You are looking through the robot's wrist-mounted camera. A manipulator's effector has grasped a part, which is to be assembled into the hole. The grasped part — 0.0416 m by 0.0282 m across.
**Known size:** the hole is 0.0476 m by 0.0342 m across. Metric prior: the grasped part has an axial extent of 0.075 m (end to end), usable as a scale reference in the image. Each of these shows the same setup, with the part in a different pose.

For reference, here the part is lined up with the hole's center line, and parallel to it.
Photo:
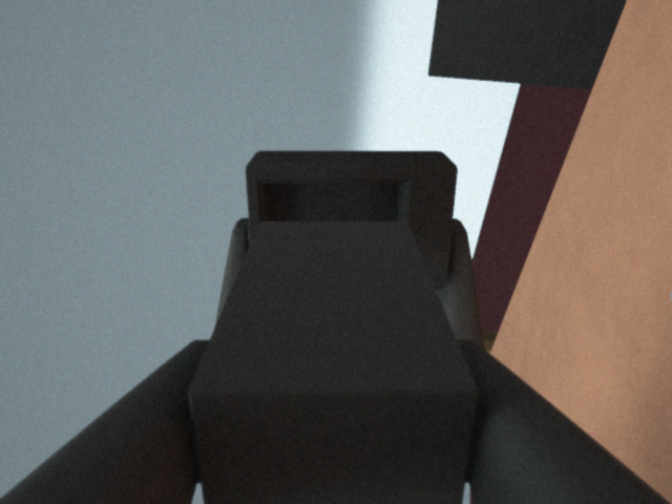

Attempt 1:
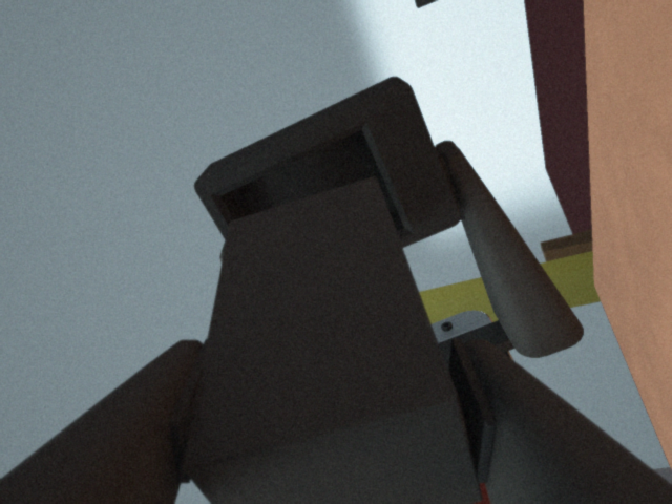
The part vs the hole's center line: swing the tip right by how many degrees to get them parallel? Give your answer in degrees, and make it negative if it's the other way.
4

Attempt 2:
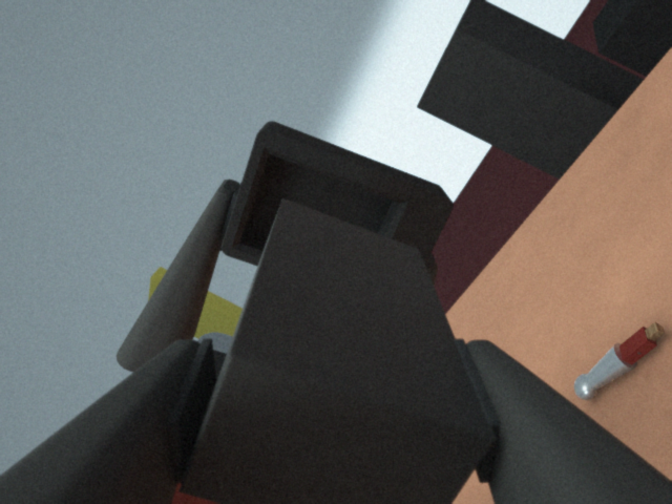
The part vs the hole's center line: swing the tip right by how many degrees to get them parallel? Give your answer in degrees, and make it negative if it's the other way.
0

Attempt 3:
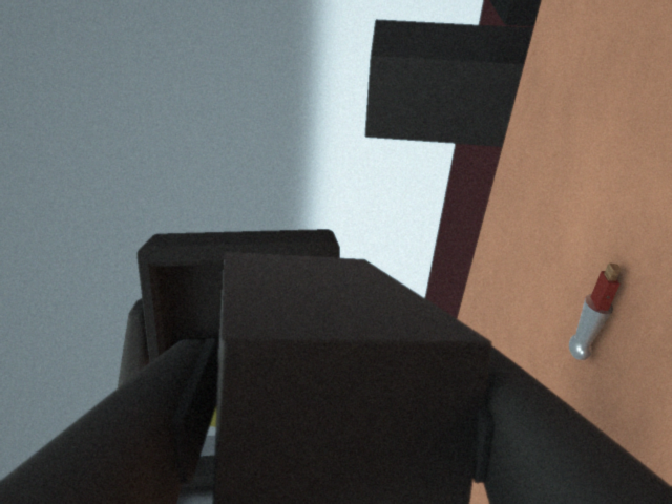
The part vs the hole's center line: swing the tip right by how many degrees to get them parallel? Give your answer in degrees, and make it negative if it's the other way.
5

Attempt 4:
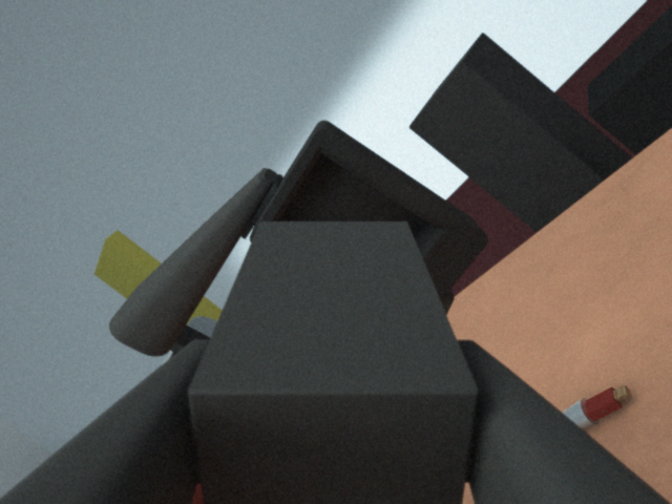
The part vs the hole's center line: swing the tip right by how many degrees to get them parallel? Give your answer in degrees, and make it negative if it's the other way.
0

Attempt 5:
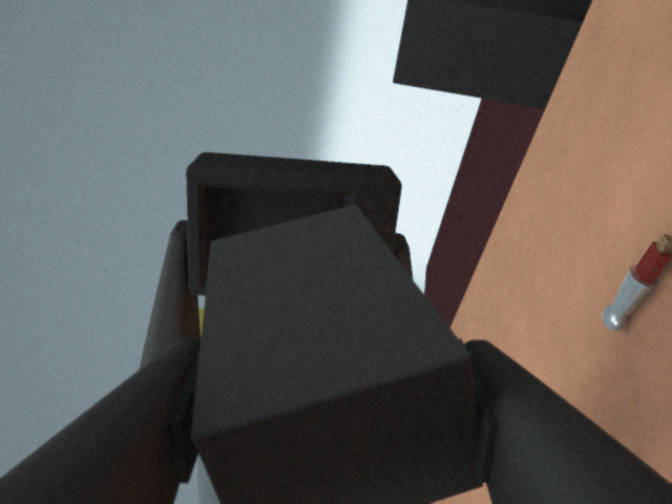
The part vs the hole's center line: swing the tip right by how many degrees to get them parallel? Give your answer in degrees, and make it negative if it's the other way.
8

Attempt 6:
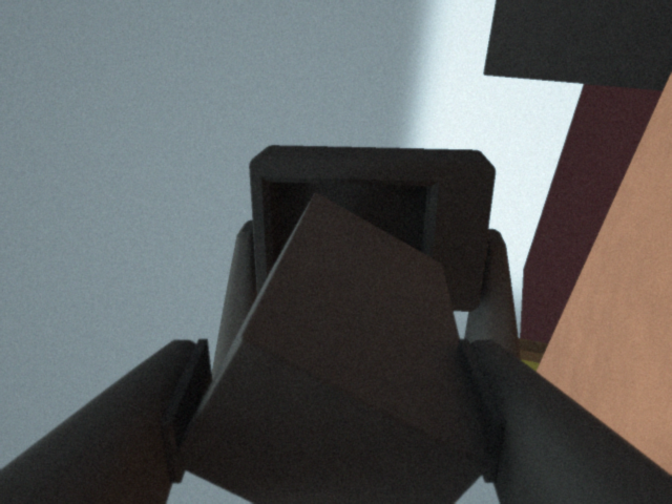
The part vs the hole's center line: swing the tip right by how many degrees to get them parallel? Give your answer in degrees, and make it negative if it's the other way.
0

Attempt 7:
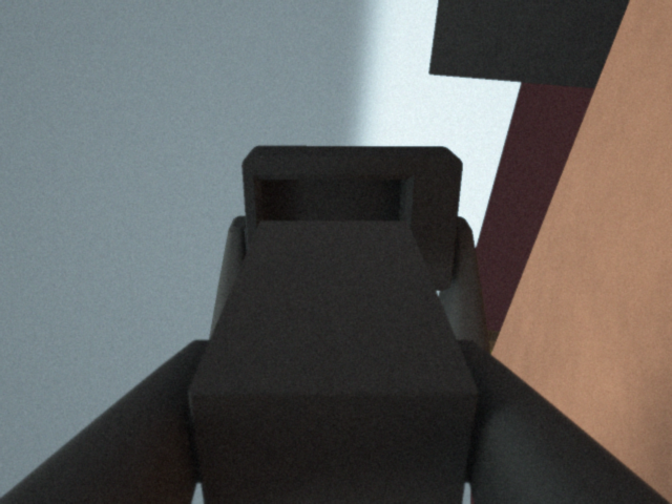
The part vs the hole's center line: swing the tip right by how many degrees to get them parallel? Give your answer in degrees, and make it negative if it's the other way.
0
